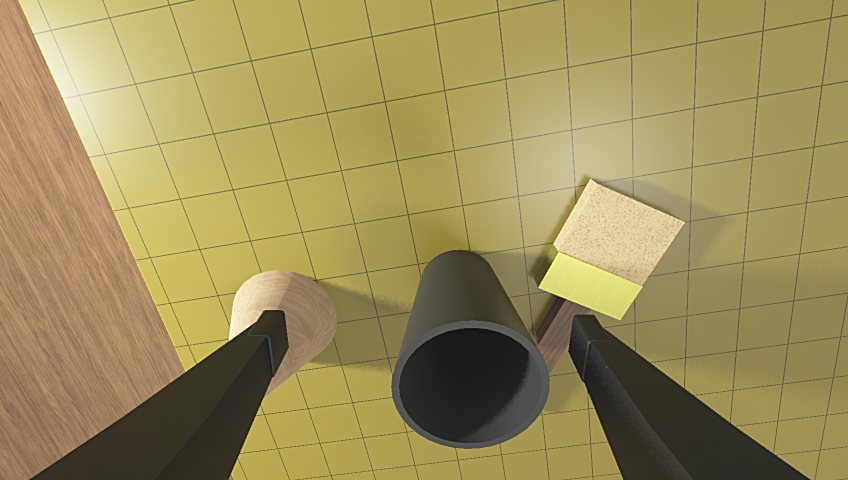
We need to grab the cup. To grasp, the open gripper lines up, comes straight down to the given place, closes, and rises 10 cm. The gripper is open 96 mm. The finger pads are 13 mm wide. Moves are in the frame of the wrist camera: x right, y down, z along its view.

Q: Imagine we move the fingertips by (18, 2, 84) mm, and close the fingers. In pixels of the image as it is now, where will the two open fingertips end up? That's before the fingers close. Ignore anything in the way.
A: (370, 301) and (554, 304)

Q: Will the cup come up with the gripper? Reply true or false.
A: true

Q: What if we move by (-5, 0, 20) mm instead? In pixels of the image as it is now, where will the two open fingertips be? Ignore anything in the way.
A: (289, 319) and (540, 323)

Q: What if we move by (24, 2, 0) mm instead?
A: (358, 336) and (641, 340)

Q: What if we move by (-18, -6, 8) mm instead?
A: (244, 307) and (513, 311)

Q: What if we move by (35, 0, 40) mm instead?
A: (398, 311) and (623, 314)
